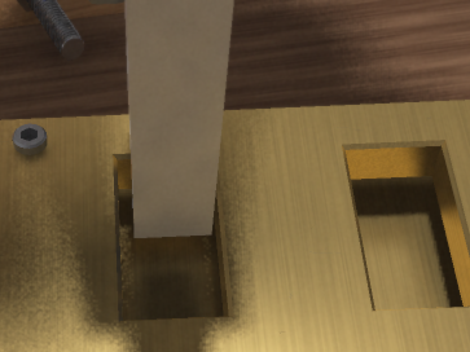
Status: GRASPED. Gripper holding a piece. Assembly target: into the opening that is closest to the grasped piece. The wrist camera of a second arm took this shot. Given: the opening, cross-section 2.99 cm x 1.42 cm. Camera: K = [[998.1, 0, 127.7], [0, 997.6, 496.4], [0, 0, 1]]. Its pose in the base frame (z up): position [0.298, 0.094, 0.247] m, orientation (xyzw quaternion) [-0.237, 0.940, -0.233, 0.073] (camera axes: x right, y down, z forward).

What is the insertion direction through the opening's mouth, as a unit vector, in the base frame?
[0.00, 0.00, -1.00]

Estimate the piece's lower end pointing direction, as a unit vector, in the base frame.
[0.08, -0.14, -0.99]

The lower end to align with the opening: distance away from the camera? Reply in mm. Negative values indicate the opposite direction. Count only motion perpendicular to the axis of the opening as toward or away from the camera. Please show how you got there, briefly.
Lower end at [168, 156], opening at [170, 231]
Gap along the axis ≈ 5.0 mm
Pushed straight in, it lands at [167, 183]
Its miss has a component of 48.1 px away from the camera
Scale that way ≈ 5.22 px/mm
Offset = 48.1 / 5.22 = 9.2 mm
Final answer: -9.2

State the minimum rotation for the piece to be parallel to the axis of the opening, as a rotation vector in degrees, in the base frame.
[8, 5, 0]

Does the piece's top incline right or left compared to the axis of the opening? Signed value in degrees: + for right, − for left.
0

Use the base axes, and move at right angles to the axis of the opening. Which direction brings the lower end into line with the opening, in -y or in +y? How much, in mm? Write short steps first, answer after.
Move right ≈ 0.4 mm, along [-0.89, -0.45, 0.00]
Move away from the camera ≈ -9.2 mm, along [0.45, -0.89, 0.00]
y: 0.4 × -0.45 + -9.2 × -0.89 = 8.0 mm
Final answer: +y, 8.0 mm

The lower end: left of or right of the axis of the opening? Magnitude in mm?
Left, 0.4 mm

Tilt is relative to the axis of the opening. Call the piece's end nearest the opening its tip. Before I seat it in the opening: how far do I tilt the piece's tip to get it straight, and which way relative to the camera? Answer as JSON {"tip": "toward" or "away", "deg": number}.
{"tip": "toward", "deg": 9}

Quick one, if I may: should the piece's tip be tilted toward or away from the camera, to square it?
Toward
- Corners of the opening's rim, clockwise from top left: [116, 156], [213, 152], [229, 313], [122, 318]
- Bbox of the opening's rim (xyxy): [116, 152, 229, 318]
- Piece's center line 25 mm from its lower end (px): [171, 17]
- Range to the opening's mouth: 14.5 cm
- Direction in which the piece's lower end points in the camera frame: [0.02, 0.32, 0.95]
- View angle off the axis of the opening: 43°
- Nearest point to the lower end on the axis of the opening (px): [170, 205]
